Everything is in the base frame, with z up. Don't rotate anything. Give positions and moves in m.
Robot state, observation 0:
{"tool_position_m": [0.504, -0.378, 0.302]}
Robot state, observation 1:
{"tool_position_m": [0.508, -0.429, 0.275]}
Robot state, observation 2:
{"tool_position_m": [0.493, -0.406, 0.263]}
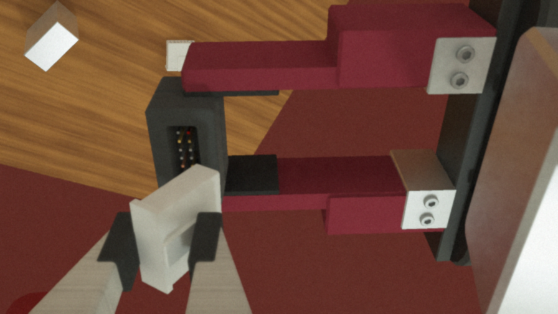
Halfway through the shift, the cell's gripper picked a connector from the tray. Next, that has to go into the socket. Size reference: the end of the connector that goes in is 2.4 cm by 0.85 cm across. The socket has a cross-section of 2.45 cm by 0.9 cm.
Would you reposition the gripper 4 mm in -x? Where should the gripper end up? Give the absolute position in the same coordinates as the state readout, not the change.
[0.489, -0.406, 0.263]
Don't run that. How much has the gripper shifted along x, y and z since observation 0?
[-0.011, -0.028, -0.039]
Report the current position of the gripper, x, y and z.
[0.493, -0.406, 0.263]
